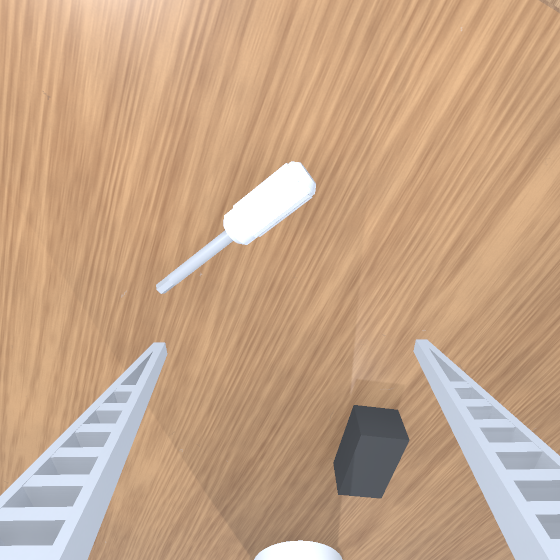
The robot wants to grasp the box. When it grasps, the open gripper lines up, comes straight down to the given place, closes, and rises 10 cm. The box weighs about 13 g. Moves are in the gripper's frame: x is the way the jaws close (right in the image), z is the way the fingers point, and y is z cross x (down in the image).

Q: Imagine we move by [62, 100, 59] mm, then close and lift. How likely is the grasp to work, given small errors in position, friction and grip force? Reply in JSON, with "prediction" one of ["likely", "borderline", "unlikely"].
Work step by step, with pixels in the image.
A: Open fingertips: [306, 409] and [452, 407]
Their height above the table: 11 mm
Way in: clear.
Between the pads: nothing. They close 5 mm to the side of it.
Answer: {"prediction": "unlikely"}
